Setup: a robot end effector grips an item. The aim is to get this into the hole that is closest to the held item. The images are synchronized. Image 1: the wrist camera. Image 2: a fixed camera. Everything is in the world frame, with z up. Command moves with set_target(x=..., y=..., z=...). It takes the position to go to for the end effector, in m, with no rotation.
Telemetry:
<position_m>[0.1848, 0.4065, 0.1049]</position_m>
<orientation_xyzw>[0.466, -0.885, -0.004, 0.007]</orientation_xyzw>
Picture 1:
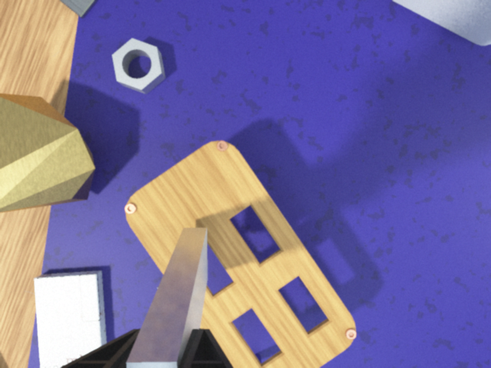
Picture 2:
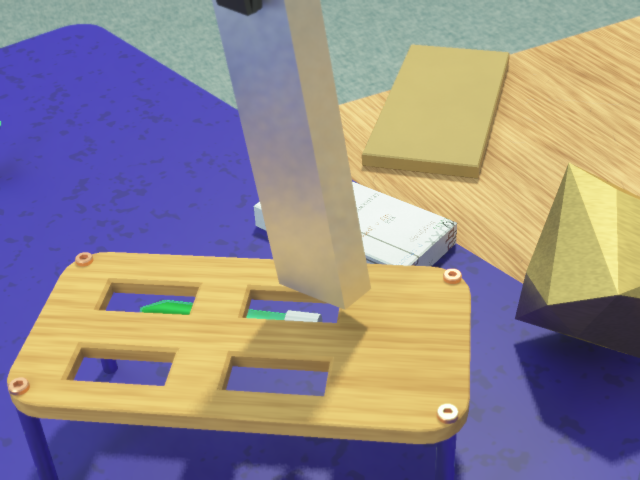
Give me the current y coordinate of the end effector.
0.4065

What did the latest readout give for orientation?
[0.466, -0.885, -0.004, 0.007]
